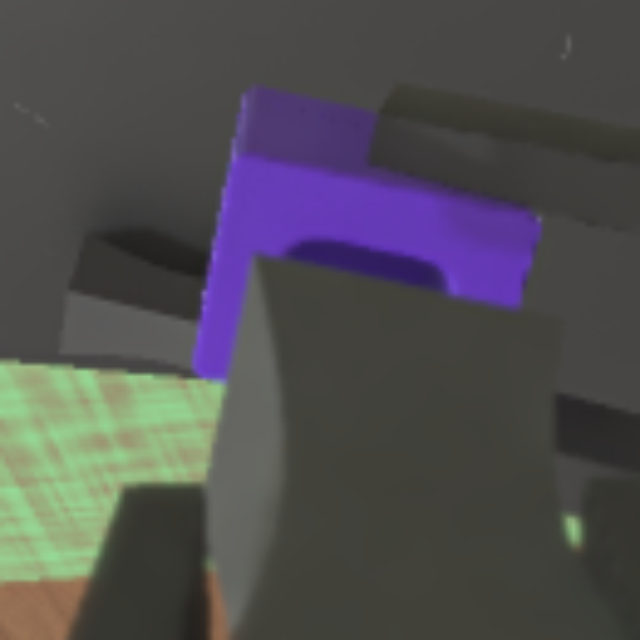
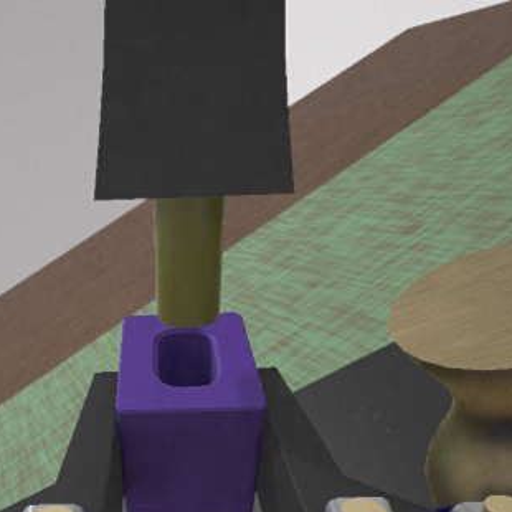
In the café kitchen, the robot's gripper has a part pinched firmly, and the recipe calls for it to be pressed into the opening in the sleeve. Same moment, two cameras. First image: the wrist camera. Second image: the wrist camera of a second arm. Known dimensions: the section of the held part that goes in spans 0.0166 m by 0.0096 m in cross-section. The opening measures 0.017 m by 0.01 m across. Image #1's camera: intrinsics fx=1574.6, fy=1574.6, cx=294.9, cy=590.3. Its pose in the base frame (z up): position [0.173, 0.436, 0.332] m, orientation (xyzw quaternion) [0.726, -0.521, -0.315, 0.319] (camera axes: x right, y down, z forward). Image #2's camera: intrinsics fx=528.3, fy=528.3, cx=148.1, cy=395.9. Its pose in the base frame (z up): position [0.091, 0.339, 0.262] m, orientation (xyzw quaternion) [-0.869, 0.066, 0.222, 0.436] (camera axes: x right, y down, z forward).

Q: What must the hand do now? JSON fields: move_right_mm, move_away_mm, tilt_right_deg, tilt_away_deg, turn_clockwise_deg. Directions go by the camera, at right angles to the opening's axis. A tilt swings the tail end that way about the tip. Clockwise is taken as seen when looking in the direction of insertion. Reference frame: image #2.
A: {"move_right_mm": 0.0, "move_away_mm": 0.0, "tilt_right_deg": 0, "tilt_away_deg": 0, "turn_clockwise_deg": 0}
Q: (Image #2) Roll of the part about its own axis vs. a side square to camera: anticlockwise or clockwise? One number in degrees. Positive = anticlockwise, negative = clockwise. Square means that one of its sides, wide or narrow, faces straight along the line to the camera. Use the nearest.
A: 3
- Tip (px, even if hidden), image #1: [366, 335]
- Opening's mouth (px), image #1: [363, 300]
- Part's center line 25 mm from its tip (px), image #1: [376, 448]
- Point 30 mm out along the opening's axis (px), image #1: [374, 422]
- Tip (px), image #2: [186, 303]
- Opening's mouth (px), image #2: [186, 355]
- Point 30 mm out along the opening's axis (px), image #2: [187, 172]
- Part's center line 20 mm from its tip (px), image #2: [187, 172]
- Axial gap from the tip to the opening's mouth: 10.0 mm
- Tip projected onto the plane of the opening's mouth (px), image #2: [186, 355]
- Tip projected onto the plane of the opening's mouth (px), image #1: [362, 300]
